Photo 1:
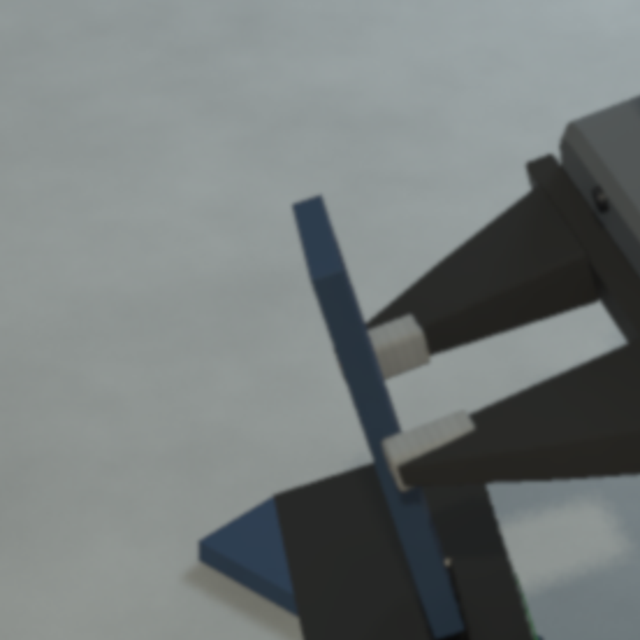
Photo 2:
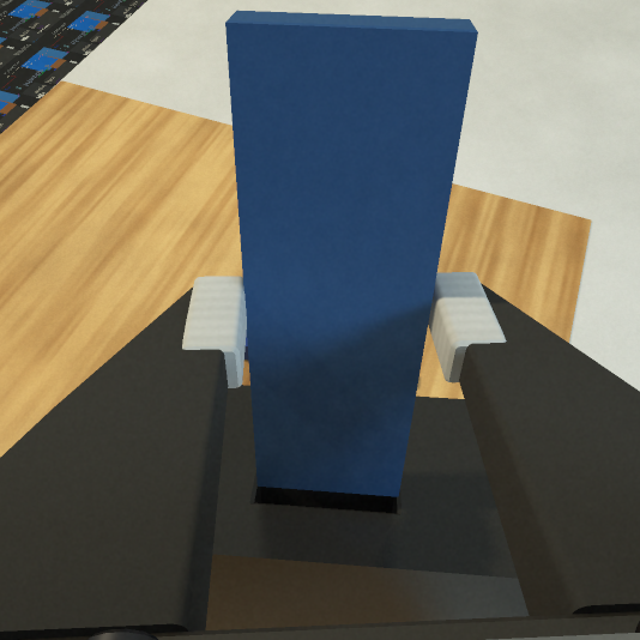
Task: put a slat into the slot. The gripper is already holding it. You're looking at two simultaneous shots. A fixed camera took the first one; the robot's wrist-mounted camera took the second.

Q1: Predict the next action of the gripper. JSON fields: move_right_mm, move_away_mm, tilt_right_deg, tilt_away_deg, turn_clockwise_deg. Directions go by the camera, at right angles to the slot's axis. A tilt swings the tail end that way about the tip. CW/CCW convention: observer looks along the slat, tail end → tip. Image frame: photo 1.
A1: {"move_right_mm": -0.4, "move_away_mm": -0.3, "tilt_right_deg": 0, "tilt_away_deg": 0, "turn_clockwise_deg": 0}

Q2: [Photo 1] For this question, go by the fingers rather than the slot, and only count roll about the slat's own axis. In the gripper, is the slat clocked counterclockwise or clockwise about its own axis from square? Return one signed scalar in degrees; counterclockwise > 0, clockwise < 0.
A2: -7

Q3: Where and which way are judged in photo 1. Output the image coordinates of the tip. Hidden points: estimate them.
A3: (438, 592)

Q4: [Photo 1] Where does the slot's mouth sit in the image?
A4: (442, 610)

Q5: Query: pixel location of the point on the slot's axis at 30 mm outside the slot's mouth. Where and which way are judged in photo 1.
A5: (399, 484)

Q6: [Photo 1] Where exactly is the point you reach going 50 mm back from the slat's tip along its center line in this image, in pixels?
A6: (363, 375)

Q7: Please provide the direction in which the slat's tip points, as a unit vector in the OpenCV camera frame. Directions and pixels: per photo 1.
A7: [0.28, 0.76, 0.59]

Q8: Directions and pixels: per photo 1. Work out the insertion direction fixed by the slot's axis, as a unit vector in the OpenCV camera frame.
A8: [0.28, 0.75, 0.59]

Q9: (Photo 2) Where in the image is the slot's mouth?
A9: (326, 490)

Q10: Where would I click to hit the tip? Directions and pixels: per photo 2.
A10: (328, 479)

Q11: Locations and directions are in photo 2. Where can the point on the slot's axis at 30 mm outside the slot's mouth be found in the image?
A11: (330, 378)

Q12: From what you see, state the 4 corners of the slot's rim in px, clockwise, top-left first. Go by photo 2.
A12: (259, 471), (396, 481), (397, 511), (254, 500)

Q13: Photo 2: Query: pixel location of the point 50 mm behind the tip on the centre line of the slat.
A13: (339, 254)

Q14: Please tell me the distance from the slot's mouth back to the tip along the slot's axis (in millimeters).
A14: 4.0 mm

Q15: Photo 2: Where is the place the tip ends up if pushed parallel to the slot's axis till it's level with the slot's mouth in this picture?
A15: (327, 492)

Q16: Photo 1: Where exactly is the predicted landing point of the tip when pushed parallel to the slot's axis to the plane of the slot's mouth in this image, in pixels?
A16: (444, 608)
